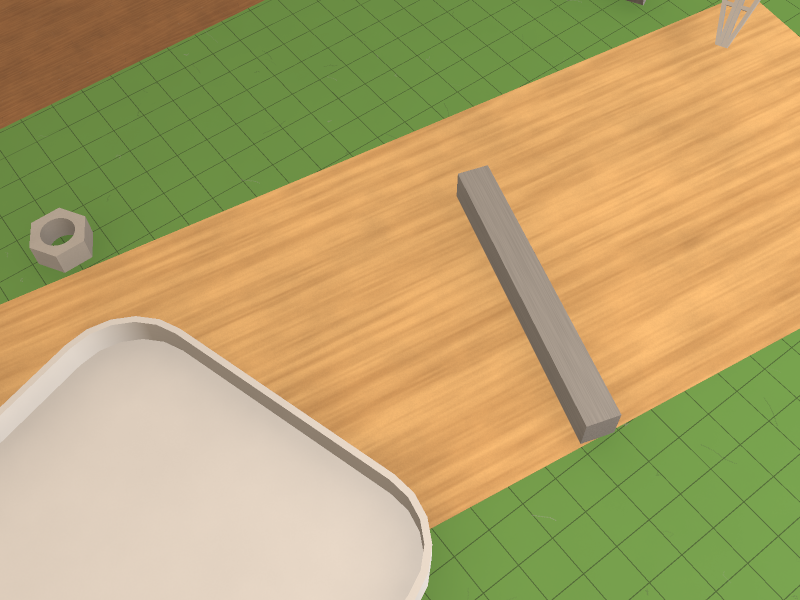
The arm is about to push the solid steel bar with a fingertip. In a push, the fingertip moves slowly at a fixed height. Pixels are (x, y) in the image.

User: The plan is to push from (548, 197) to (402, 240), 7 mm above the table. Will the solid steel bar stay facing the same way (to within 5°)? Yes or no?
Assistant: No
